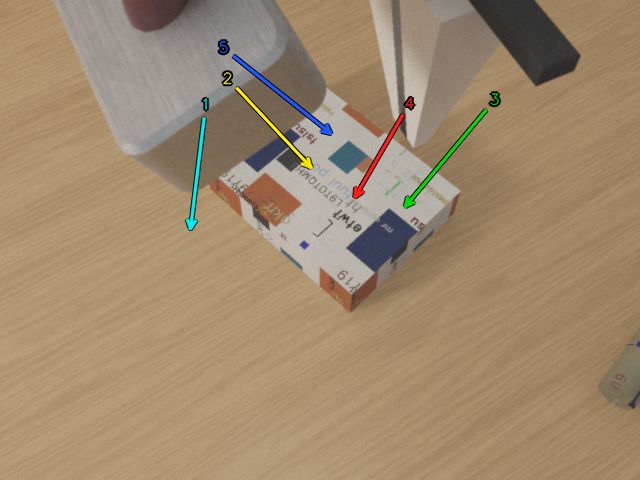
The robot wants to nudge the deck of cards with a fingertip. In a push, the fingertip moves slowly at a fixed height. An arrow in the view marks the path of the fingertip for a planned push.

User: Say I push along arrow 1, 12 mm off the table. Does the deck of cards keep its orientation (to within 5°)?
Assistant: No

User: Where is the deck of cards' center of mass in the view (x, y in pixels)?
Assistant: (325, 184)
